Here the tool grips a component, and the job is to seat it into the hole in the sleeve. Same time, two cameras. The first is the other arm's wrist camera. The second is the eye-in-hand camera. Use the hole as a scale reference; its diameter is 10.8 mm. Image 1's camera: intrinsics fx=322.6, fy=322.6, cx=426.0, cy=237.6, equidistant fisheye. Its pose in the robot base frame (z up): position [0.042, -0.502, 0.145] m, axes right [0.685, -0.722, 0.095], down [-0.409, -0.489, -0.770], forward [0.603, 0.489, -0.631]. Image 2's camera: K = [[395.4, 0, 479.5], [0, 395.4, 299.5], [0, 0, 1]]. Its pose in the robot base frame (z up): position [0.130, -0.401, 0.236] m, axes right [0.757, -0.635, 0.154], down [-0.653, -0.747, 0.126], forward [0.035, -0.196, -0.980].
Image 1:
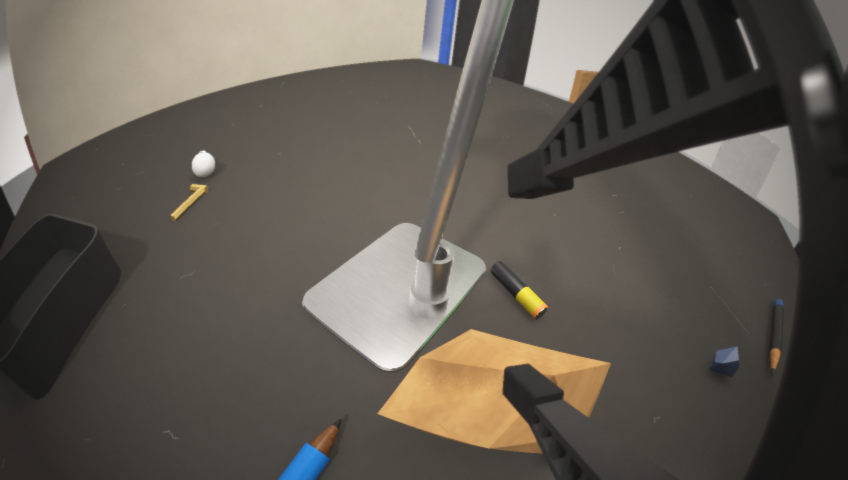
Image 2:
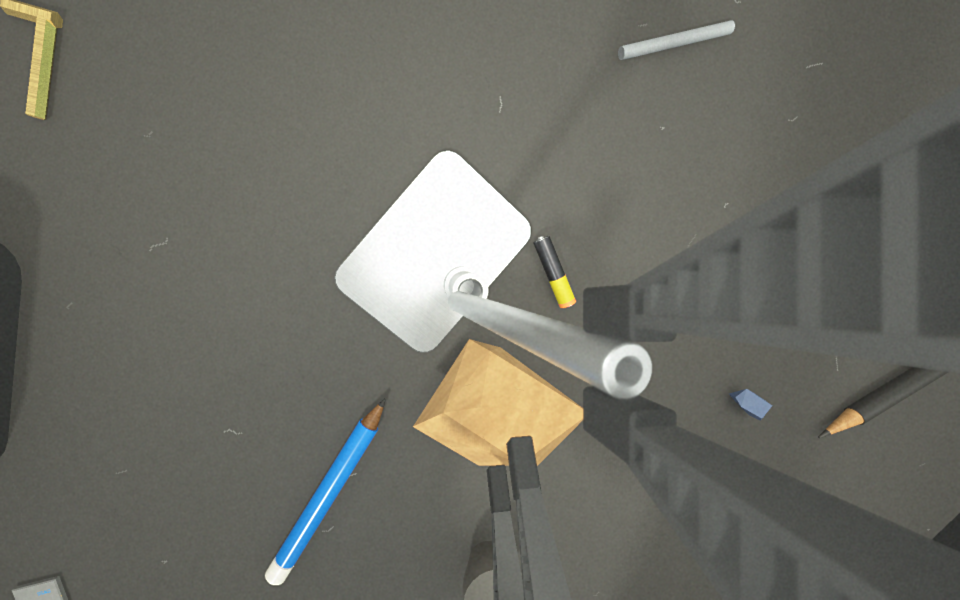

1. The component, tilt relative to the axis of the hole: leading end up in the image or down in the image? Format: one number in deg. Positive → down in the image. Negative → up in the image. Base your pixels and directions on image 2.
2
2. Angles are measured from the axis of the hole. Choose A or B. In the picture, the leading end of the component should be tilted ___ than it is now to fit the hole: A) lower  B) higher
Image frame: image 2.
B
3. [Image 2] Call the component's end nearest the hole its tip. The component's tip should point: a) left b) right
b
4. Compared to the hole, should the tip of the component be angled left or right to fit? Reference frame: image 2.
Right.
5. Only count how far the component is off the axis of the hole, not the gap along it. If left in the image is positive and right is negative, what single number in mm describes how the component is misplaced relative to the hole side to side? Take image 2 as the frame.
+6 mm
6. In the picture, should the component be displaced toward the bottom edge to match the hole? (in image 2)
No
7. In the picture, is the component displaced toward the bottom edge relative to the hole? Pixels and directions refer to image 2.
Yes
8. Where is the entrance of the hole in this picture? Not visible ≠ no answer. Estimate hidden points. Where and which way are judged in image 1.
(436, 251)
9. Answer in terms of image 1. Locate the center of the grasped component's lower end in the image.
(425, 255)
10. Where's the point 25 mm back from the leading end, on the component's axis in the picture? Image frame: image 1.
(438, 210)
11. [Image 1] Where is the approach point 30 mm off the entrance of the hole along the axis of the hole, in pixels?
(444, 198)
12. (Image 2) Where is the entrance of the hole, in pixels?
(470, 291)
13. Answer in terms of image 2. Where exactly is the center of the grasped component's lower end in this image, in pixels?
(458, 301)
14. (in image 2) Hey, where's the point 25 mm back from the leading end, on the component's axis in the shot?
(471, 306)
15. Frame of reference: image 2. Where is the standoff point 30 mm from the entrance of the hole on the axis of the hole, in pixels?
(479, 298)
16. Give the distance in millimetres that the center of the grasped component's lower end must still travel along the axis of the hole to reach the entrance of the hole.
2 mm
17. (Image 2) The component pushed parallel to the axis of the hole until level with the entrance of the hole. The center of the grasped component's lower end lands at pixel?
(457, 300)
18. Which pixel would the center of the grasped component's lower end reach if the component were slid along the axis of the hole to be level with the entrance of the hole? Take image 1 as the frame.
(424, 258)
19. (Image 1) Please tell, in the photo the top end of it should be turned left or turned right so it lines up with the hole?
left
